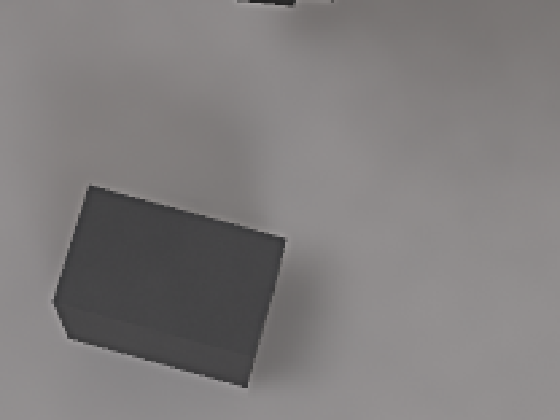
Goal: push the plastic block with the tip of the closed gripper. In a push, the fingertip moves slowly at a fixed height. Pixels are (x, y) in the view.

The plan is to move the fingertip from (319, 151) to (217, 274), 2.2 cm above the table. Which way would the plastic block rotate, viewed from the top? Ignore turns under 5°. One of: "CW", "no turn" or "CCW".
CW
